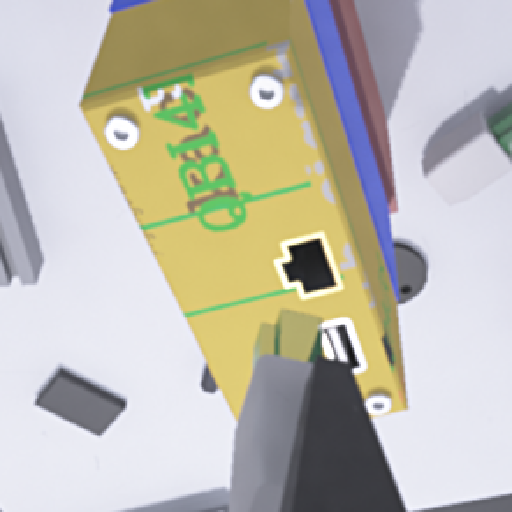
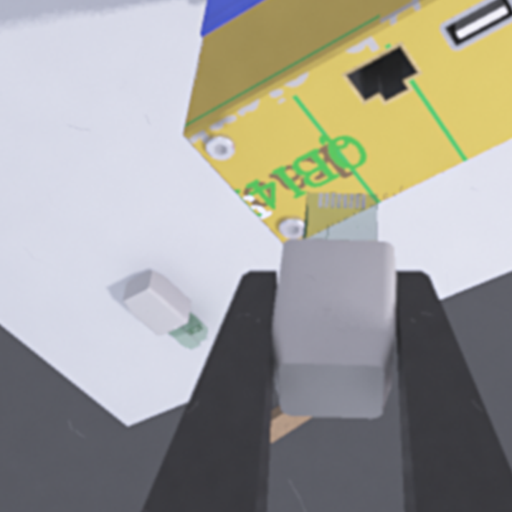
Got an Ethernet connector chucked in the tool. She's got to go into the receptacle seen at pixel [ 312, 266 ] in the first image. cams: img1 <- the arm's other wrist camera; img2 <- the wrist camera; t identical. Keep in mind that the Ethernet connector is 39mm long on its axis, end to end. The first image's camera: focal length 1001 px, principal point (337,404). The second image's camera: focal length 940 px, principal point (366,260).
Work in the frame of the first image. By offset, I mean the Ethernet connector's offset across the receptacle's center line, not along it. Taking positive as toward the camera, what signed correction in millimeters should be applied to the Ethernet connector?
-8.7 mm

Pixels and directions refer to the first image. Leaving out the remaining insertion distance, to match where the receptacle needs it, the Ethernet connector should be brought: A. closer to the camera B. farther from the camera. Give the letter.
B

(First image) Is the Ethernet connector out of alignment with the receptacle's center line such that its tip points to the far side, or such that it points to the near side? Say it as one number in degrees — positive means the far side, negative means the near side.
2

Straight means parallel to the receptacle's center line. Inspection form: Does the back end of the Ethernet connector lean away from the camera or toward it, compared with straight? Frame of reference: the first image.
The back end leans 2° toward the camera.

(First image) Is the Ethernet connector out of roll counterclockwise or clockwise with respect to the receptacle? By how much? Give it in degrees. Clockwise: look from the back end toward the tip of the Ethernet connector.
clockwise, 33 deg

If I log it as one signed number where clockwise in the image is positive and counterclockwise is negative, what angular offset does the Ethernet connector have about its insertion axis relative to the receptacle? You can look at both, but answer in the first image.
33°
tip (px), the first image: (291,341)
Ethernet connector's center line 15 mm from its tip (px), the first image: (291,404)
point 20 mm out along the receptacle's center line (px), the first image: (313,334)
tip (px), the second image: (342,207)
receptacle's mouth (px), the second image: (382,73)
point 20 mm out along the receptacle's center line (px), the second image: (386,136)
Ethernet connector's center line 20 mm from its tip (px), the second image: (337,293)
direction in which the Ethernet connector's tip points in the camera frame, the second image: [0.02, -0.69, 0.73]
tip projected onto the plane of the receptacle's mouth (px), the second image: (341,98)
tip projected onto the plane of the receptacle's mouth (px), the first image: (293,225)

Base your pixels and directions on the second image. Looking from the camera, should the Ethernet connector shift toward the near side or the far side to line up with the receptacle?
Near side

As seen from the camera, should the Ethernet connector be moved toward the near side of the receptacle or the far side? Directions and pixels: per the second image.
near
